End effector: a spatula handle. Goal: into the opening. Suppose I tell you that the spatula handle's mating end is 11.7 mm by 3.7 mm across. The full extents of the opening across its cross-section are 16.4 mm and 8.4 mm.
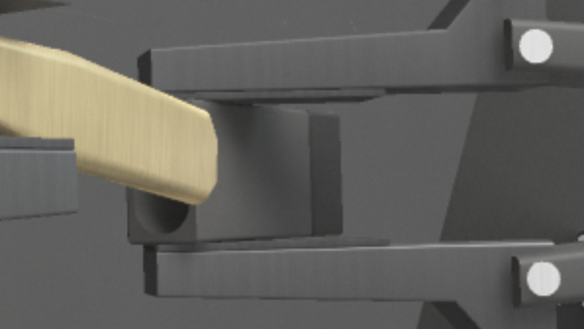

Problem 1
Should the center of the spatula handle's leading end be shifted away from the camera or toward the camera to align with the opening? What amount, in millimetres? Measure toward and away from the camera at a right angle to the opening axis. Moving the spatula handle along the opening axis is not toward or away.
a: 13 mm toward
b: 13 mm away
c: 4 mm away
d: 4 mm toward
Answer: b
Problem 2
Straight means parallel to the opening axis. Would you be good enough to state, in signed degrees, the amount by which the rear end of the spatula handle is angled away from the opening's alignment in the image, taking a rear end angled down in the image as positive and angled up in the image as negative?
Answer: -7°
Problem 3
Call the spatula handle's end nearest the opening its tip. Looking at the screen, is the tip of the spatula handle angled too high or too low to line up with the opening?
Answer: Too low
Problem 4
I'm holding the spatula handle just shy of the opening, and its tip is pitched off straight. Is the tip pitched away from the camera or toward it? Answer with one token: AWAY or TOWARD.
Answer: AWAY
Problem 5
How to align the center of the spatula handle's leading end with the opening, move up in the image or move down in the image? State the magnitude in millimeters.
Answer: 2 mm down
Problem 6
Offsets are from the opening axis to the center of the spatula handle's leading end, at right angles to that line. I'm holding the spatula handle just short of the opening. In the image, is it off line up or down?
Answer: up
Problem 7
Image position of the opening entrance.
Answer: (160, 172)
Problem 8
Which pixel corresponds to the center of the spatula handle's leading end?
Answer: (208, 161)
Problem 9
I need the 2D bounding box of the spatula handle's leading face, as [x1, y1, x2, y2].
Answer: [199, 132, 217, 189]
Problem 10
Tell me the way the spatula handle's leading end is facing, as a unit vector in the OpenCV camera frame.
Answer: [0.45, 0.12, 0.88]
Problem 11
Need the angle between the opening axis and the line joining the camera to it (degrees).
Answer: 29
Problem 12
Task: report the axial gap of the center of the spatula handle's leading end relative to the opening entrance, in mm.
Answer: 11
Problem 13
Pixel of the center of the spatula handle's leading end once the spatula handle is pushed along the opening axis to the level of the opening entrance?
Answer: (249, 162)
